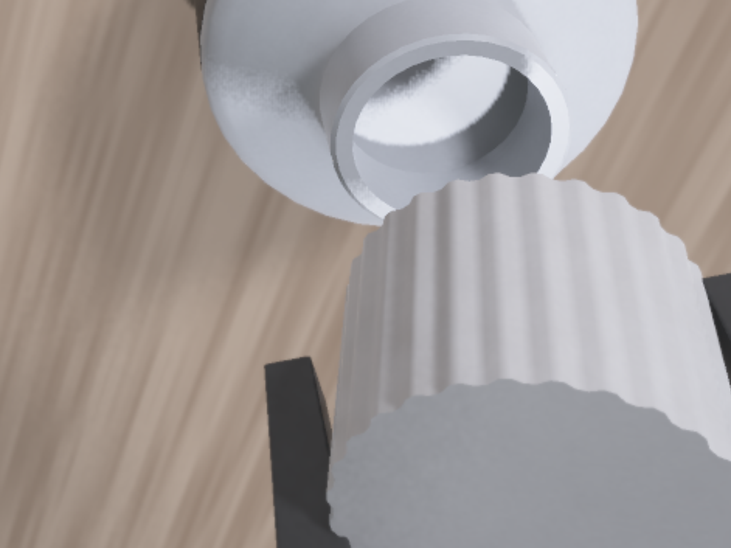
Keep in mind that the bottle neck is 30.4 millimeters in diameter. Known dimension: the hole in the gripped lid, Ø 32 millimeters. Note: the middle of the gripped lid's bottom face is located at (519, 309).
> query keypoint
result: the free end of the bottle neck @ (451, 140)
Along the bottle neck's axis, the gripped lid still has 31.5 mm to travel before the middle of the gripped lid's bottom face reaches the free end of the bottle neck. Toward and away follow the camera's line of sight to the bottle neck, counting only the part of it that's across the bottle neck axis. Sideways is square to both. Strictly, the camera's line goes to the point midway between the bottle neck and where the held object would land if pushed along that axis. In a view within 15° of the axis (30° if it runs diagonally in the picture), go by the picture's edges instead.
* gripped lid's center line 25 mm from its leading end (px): (532, 492)
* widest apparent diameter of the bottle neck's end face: 235 px
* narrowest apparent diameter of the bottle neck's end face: 188 px
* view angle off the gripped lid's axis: 41°
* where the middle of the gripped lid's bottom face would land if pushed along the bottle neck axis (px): (454, 151)
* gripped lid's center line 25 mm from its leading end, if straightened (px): (592, 487)

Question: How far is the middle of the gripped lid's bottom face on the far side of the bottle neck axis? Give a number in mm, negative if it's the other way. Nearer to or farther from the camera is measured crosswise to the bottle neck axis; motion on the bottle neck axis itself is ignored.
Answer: +1.9

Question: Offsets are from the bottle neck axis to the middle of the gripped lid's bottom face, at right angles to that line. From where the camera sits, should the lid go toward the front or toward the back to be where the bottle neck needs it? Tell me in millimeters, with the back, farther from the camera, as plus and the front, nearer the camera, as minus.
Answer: -1.9 mm

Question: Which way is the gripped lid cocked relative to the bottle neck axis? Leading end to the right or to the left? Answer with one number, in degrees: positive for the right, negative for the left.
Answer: +12

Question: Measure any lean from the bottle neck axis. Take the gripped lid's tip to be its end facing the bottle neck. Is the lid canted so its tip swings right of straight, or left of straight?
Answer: Right
